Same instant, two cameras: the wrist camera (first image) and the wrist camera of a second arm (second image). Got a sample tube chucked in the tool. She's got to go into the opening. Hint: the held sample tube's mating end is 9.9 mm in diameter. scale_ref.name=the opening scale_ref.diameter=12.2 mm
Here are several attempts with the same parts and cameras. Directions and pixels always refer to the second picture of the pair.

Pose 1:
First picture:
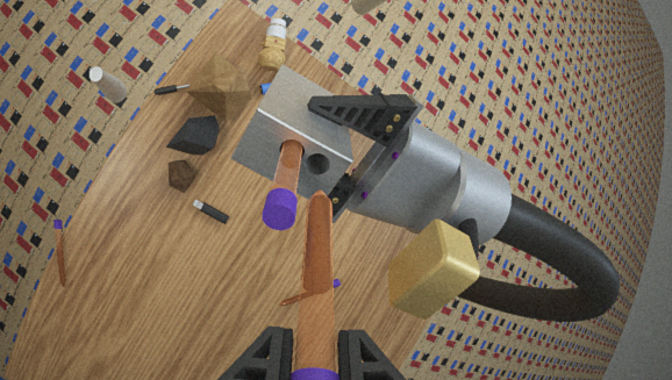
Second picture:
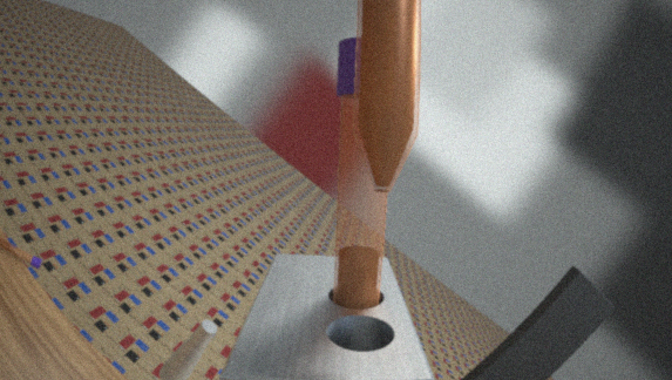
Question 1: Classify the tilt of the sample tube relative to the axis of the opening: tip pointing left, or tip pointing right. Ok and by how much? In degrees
0.0 degrees

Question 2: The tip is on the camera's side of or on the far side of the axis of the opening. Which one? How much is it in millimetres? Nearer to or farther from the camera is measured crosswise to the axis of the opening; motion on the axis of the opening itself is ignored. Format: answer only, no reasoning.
camera's side, 0.7 mm

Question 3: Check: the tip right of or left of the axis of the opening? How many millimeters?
right, 1.8 mm
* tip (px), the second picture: [382, 190]
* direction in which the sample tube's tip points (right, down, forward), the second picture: [-0.04, 0.99, 0.13]

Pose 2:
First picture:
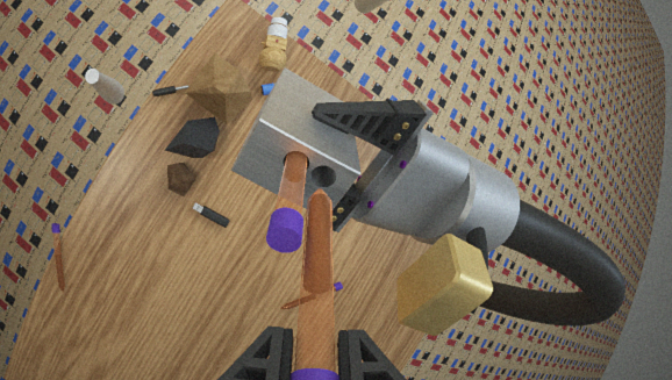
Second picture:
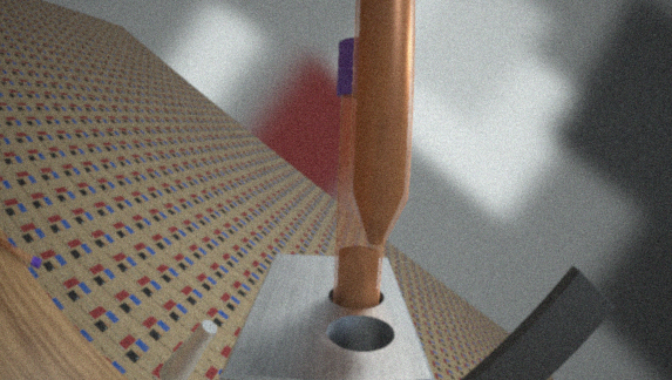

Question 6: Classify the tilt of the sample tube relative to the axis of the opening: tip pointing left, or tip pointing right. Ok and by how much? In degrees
0.0 degrees

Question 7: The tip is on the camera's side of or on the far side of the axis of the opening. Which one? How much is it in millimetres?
far side, 2.6 mm

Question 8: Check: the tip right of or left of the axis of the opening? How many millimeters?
right, 1.2 mm
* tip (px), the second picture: [374, 247]
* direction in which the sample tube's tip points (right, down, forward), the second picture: [-0.04, 0.99, 0.13]
